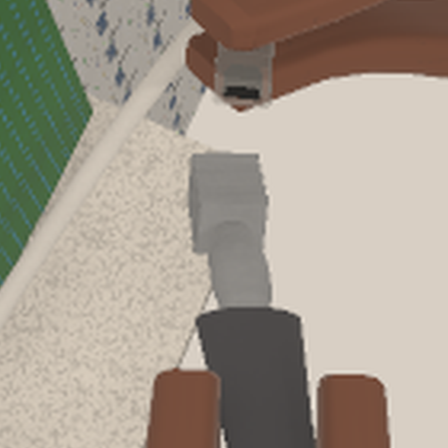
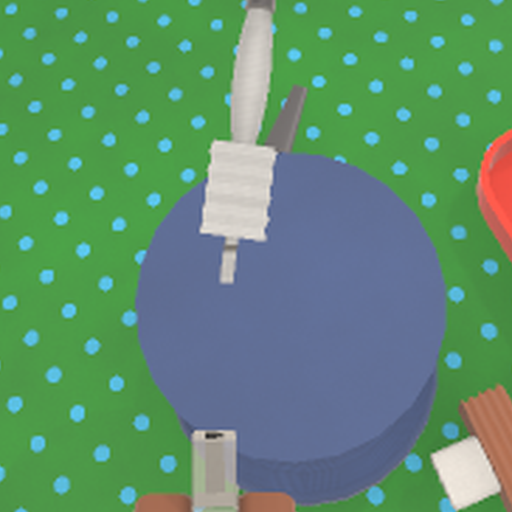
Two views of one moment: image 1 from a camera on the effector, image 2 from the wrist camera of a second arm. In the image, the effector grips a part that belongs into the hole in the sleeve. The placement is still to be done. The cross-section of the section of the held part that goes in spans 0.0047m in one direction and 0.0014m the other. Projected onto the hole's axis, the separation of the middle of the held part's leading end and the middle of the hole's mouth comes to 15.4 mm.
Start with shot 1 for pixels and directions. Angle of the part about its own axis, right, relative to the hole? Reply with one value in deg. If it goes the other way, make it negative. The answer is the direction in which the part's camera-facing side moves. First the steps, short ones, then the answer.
Across its tip, its midline runs from (199, 156) to (237, 157)
Matched to the hole, that would run from (199, 156) to (237, 157)
So it's rolled about 0°
So: 0
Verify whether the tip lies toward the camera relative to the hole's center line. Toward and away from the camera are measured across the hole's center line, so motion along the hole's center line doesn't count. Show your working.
Shot 1: tip at (218, 156), hole at (242, 92)
Shot 2: tip at (226, 280), hole at (214, 435)
Let g be the gap along the axis, d the offset away from shot 1's camera, and s the offset to the right in shot 1
s ≈ -2.5 mm
In shot 1 it looks 7.8 mm out along the axis: 0.59 g + 0.8 d + 0.01 s = 7.8
In shot 2 it looks 15.6 mm out along the axis: 0.99 g - 0.12 s = 15.6
Solving: g = 15.5 mm, d = -1.6 mm
So: yes
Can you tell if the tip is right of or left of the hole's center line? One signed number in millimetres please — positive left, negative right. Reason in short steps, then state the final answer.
Tip at (218, 156), hole at (242, 92)
Gap along the axis ≈ 15.4 mm
Pushed straight in, it lands at (224, 81)
Its miss has a component of 18.5 px left
Scale that way ≈ 7.4 px/mm
Offset = 18.5 / 7.4 = 2.5 mm
So: +2.5
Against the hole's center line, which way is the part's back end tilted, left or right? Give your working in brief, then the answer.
Tip at (218, 156)
30 mm back along its center line: (248, 321)
If it were straight, that would be at (202, 352)
The difference has a component of 43.3 px right
At about 9.98 px/mm, that's 43.3 / 9.98 = 4.3 mm
Its back end leans asin(4.3 / 30) = 8° that way, so its tip points left
So: right
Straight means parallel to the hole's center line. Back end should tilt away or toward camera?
away
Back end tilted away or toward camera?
toward
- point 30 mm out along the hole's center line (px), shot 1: (233, 254)
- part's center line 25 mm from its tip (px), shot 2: (254, 53)
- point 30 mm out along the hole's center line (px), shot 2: (211, 142)
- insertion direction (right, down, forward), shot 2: [0.01, 0.96, -0.28]
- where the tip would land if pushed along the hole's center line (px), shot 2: (228, 431)
